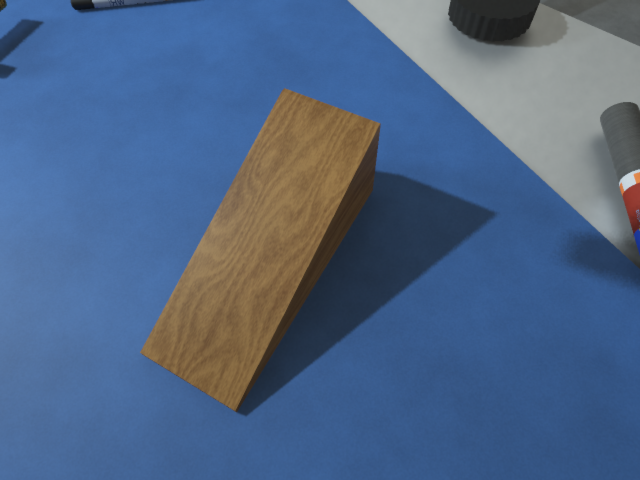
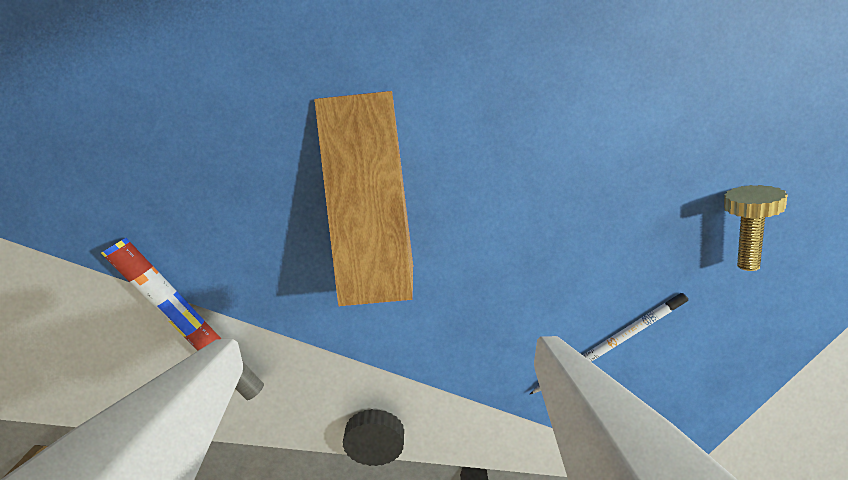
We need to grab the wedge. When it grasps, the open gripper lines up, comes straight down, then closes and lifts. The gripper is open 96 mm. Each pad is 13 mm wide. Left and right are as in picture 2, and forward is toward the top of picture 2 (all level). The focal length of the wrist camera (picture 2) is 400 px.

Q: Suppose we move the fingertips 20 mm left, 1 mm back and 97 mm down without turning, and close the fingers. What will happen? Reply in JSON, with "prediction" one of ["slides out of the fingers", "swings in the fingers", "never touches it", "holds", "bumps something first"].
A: {"prediction": "never touches it"}

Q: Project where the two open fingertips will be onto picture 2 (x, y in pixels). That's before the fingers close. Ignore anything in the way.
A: (276, 235) and (451, 234)

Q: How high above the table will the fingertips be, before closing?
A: 38 mm

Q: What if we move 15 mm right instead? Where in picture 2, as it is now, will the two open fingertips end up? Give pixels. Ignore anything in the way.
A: (286, 353) and (580, 350)

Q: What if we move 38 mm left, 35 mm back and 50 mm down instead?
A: (217, 341) and (419, 339)
